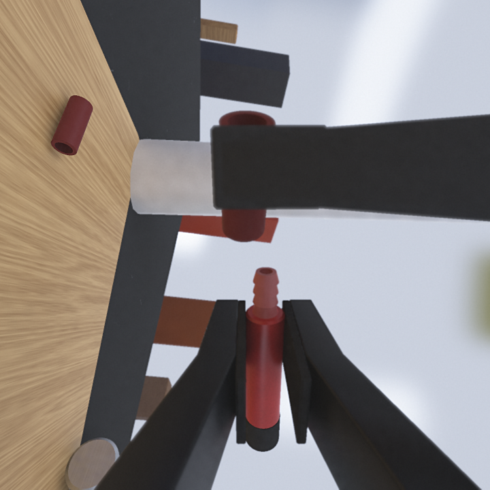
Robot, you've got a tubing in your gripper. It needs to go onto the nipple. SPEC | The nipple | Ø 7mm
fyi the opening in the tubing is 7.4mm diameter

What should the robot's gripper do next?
Swing the tubing's back end 3° to the left and 25° further from the camera, pivoting on its leading end. Shift the tubing 0.006 m to the right and 0.001 m nearer to the camera. Then slide it straight on.
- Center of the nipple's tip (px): (266, 271)
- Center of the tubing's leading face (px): (243, 228)
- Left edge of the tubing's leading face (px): (222, 227)
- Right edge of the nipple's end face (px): (276, 271)
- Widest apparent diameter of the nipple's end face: 21 px
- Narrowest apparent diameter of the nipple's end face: 9 px
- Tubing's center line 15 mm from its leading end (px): (245, 176)
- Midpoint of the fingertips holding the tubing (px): (219, 162)
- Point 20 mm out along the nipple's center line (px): (268, 194)
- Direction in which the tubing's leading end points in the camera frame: [-0.03, 0.70, 0.71]
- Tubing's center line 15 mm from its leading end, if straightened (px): (243, 166)
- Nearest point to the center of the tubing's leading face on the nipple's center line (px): (267, 229)
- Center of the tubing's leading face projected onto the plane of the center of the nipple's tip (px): (243, 270)
